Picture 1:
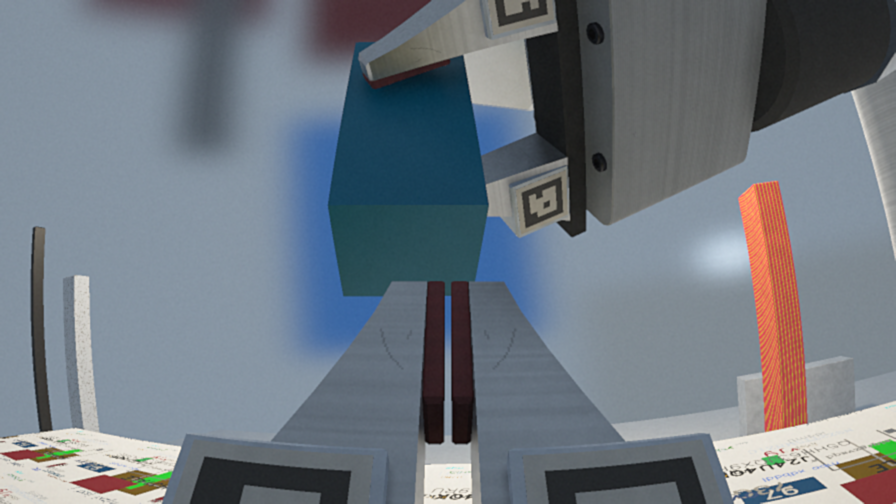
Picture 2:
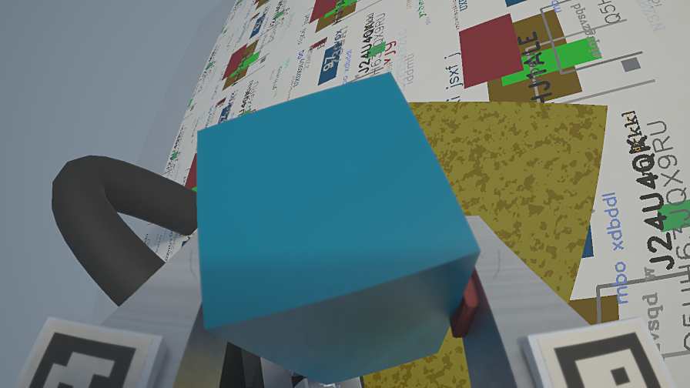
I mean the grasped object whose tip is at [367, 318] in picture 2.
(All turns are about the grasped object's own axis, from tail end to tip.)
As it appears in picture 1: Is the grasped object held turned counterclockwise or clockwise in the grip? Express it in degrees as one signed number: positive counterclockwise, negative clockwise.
-14
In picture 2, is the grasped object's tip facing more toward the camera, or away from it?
away
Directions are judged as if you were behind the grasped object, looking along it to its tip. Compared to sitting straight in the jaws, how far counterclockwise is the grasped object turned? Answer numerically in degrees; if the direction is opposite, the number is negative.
+14
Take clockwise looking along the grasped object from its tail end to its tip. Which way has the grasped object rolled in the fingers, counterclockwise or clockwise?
counterclockwise
